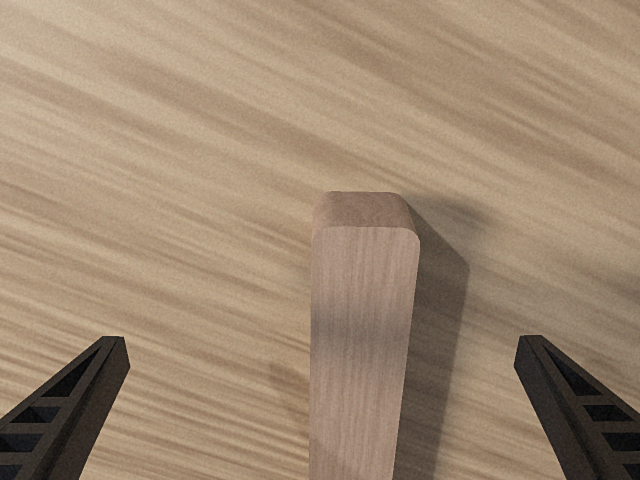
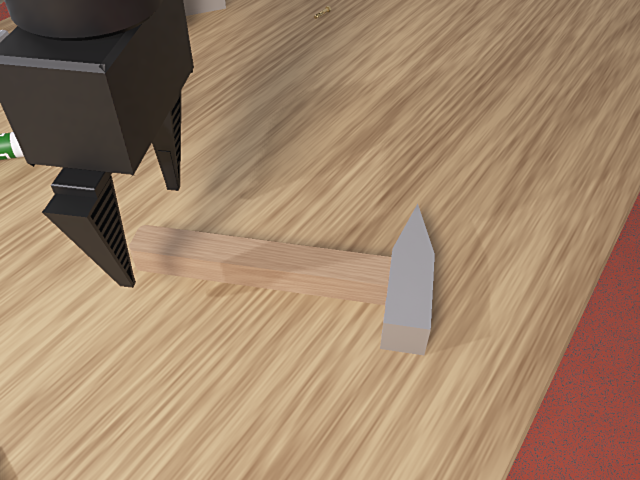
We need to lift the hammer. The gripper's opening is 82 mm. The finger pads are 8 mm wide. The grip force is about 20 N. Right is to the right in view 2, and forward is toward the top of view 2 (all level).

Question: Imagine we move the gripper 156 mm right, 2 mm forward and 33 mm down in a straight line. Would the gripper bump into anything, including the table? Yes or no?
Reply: Yes
